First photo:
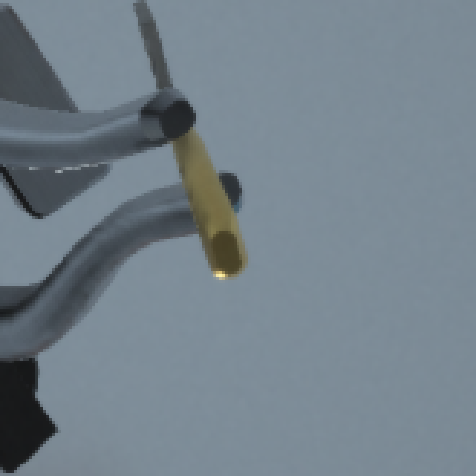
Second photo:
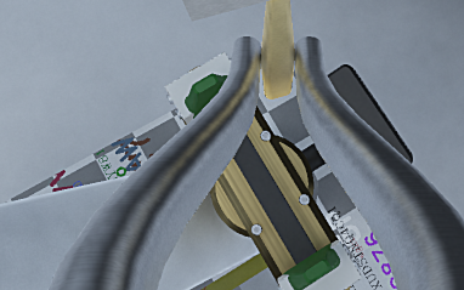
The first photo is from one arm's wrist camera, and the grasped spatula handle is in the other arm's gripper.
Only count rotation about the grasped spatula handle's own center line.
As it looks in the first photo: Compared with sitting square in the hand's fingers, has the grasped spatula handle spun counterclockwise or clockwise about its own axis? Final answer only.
Clockwise
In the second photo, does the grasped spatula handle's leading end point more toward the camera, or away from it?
Away
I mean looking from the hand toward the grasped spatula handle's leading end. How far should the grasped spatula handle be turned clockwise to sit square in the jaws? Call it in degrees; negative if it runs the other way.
16
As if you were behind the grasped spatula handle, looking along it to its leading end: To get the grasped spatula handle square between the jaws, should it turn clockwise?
Yes
